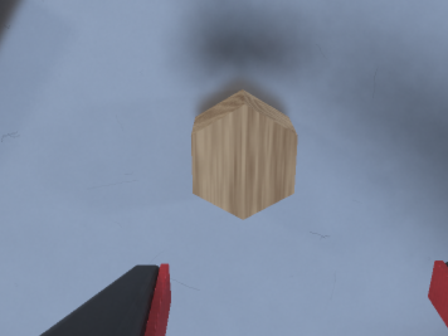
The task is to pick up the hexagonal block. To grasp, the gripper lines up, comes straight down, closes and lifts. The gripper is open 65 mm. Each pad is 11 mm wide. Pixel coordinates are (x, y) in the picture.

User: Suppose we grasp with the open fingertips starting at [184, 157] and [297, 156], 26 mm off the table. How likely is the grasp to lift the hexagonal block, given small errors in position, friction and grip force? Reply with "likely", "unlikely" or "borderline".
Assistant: likely
